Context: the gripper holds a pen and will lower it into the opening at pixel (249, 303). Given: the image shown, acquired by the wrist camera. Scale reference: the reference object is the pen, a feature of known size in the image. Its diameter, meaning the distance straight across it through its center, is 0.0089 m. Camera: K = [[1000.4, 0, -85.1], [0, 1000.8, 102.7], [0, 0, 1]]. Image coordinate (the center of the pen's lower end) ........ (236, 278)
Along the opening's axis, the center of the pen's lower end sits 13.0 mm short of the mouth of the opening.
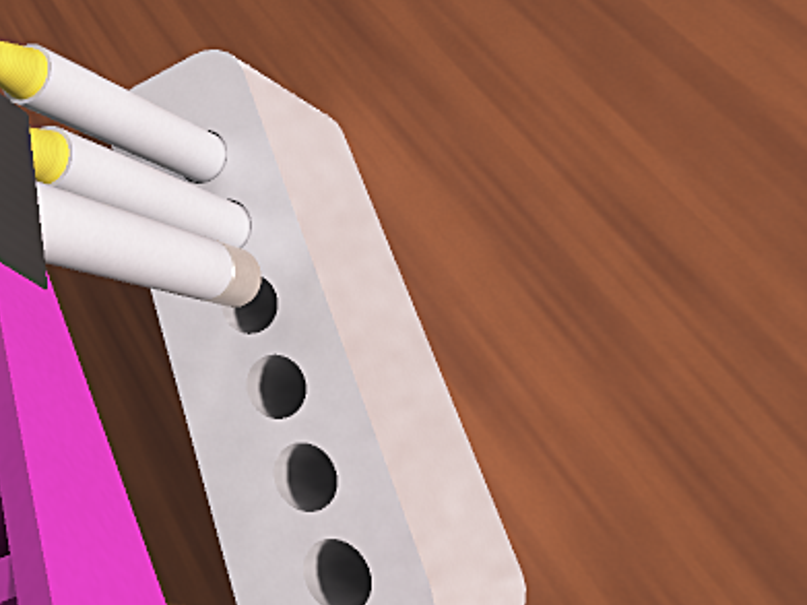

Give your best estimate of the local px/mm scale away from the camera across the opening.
5.9

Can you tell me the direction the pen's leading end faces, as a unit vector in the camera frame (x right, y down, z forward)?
[0.69, 0.25, 0.68]

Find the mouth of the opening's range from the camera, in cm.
17.3 cm

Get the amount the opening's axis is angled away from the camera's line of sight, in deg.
27.3

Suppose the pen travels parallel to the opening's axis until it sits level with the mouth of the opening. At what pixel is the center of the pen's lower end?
(275, 290)

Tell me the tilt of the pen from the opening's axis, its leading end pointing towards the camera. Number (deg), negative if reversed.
-0.9

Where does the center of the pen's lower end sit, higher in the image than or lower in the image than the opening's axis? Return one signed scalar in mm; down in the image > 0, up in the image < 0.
-3

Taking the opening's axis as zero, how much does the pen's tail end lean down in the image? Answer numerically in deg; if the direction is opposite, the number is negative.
1.0

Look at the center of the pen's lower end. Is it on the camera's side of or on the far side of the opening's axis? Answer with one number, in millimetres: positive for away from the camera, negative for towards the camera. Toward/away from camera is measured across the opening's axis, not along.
-4

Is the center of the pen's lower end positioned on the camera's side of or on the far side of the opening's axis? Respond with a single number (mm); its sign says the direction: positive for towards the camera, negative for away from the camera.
4
